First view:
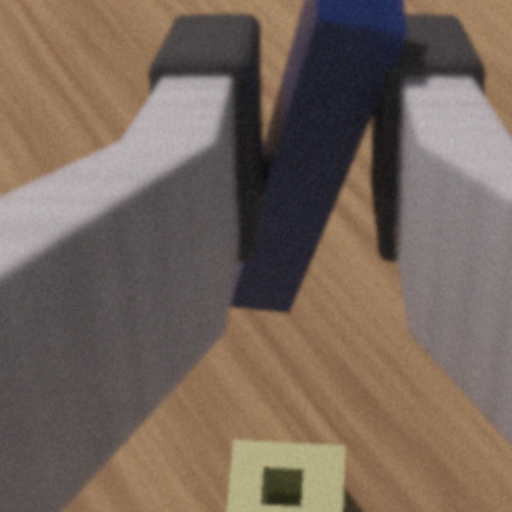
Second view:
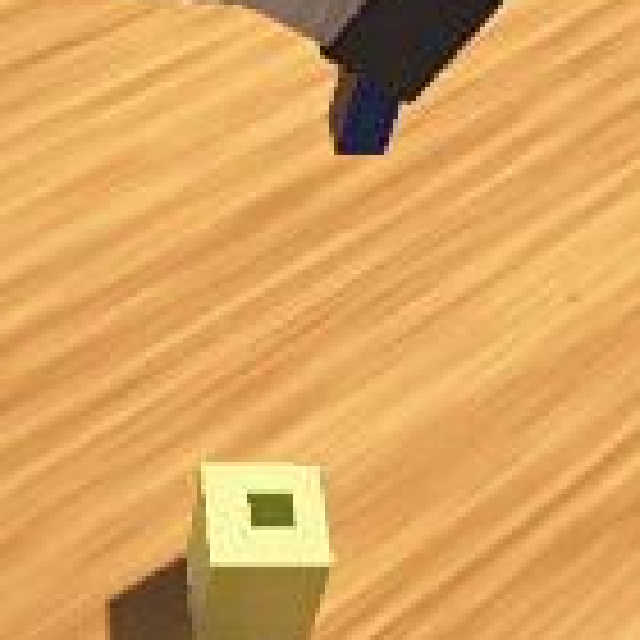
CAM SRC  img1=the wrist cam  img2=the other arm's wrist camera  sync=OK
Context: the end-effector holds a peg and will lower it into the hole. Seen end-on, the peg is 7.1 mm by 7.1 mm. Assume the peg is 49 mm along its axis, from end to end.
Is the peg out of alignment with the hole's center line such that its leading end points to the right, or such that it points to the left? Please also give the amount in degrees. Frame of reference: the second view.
3° left

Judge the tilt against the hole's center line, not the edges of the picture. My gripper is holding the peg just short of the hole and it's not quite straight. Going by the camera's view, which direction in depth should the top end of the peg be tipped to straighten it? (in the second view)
Away from the camera

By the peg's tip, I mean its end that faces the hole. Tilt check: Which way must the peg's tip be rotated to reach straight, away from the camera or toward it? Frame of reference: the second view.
The tip must be rotated 12° toward the camera.

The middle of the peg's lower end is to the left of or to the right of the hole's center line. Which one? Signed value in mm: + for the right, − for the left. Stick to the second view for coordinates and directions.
0.2

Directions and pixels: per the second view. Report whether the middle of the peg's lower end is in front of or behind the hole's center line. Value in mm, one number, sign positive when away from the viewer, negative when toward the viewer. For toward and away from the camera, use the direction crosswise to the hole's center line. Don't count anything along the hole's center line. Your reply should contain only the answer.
-0.1

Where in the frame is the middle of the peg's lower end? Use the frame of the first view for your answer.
x=260, y=284

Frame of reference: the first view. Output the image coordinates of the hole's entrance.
x=282, y=486

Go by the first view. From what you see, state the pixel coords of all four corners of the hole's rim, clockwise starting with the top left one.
x=263, y=466, x=303, y=468, x=301, y=507, x=260, y=504

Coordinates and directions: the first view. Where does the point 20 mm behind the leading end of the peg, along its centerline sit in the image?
x=291, y=193

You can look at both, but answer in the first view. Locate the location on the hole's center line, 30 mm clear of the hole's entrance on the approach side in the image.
x=276, y=436

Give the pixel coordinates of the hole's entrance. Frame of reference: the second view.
x=271, y=510

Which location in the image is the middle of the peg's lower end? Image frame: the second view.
x=355, y=135

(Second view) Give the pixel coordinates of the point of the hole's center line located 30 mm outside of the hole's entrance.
x=298, y=394

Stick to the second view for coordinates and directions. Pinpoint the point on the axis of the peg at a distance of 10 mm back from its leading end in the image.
x=369, y=88

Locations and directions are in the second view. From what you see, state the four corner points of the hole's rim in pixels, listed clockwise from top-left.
x=246, y=491, x=291, y=492, x=296, y=528, x=251, y=528

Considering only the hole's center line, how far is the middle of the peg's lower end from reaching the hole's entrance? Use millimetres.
83.4 mm

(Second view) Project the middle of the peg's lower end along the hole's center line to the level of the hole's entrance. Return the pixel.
x=272, y=510

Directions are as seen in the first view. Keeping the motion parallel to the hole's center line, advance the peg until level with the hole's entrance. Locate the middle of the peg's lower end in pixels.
x=283, y=486
